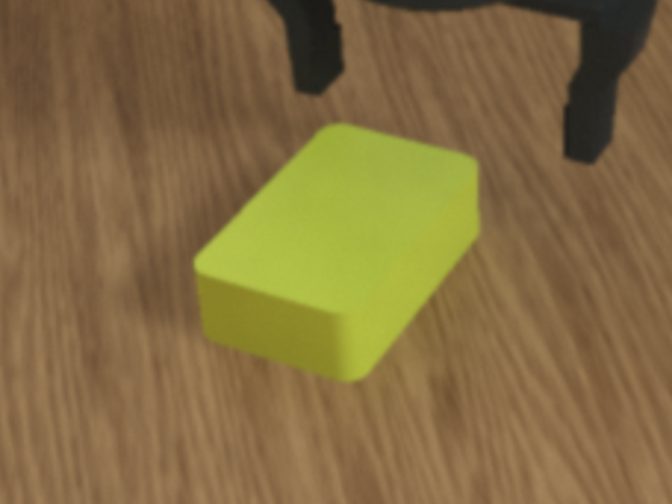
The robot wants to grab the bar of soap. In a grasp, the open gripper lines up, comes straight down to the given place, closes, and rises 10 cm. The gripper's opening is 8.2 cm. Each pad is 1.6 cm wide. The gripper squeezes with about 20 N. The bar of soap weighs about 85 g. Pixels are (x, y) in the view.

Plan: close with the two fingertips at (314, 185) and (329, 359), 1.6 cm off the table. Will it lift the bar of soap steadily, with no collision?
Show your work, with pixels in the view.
Way in: a finger hits the bar of soap at (287, 165).
Answer: No
